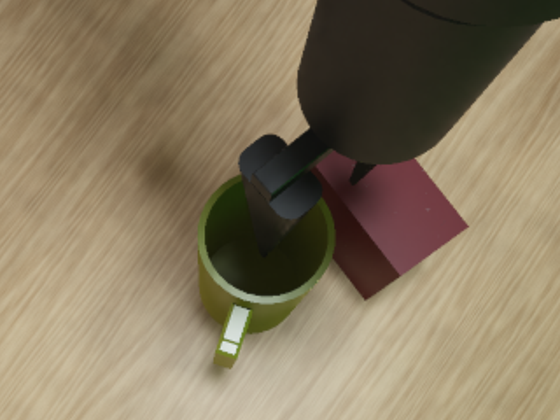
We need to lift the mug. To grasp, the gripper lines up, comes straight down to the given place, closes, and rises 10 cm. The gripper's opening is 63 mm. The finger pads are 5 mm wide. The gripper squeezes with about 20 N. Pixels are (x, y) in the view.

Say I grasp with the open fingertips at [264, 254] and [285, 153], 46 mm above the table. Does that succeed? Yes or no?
Yes
